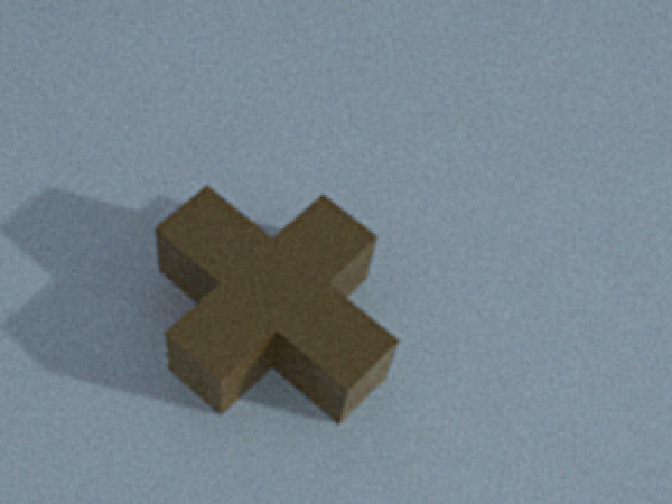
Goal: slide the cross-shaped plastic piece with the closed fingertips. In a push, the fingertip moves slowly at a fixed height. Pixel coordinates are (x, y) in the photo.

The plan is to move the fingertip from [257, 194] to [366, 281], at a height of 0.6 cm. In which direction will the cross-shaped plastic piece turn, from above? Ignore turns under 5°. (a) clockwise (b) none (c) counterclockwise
a

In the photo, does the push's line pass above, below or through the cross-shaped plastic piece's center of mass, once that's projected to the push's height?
Above it

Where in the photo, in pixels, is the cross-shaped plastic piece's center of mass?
[272, 303]

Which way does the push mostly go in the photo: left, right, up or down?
right
